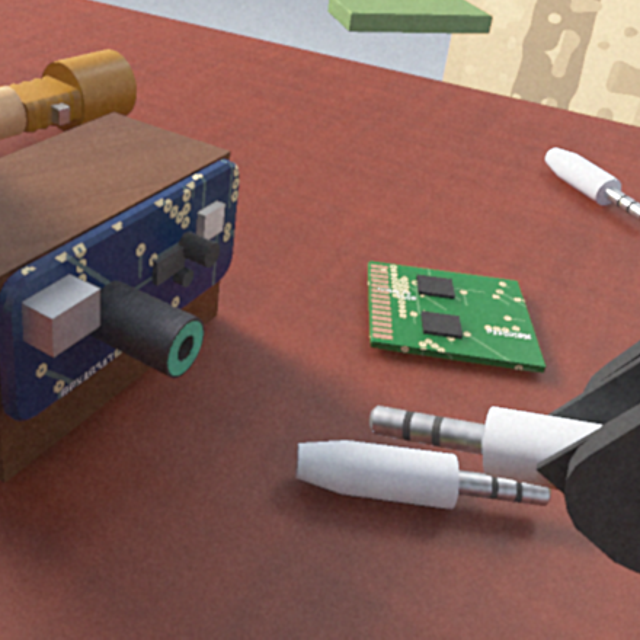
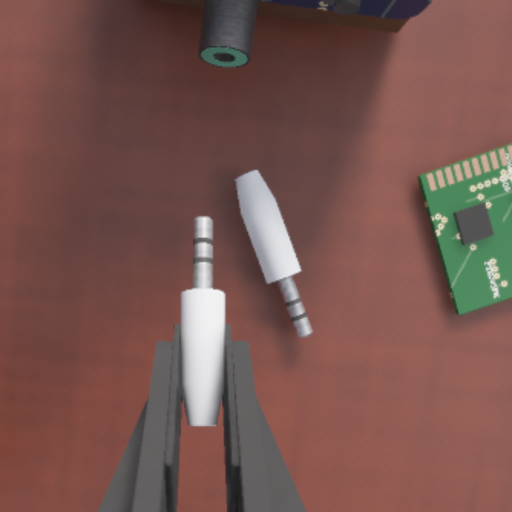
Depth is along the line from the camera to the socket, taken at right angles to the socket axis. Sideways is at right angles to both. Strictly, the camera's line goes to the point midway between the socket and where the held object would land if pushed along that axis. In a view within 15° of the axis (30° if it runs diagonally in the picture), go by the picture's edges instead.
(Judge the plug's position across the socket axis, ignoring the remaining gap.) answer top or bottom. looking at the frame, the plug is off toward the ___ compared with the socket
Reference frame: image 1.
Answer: top
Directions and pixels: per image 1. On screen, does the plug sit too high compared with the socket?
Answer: Yes
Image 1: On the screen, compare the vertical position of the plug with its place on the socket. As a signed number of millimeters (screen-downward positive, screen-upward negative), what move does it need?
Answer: +2 mm
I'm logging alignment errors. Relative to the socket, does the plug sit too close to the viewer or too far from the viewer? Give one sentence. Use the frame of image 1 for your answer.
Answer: It sits too close to the viewer.
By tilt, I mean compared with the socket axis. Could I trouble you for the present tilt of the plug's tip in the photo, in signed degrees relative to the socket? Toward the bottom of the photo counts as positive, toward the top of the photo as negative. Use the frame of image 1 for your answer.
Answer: +15°
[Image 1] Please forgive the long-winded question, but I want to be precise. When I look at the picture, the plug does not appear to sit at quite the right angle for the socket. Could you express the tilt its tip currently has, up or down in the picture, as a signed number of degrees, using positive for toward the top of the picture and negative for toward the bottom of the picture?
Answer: -15°
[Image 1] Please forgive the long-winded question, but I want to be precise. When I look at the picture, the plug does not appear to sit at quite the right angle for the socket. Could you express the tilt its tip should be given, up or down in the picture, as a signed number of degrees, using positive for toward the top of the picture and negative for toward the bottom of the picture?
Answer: +15°
